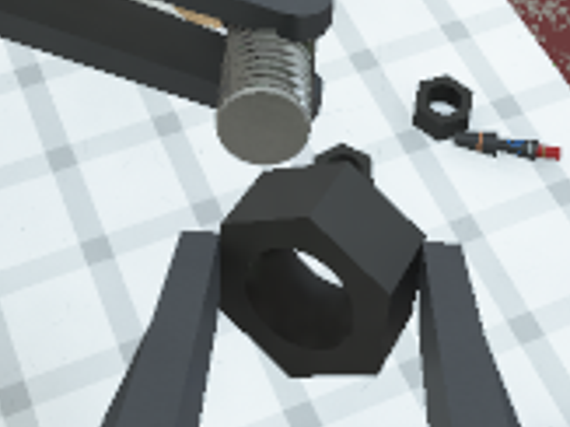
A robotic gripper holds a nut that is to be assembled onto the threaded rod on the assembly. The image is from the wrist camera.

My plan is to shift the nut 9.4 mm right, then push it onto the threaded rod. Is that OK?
Not yet. That move goes the wrong way. Swing the nut's back end 23° right, pivoting on its leading end. Shift the nut 9.4 mm left. Then guide it straight on.

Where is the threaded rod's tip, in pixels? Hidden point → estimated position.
[262, 128]

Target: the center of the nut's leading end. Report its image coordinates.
[338, 239]

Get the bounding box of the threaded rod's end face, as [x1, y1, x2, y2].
[215, 89, 310, 167]

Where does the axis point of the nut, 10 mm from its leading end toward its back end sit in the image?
[299, 298]

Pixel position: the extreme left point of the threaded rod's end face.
[215, 125]

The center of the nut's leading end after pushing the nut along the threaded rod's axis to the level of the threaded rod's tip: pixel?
[340, 135]

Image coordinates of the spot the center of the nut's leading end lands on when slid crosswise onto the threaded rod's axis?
[252, 232]
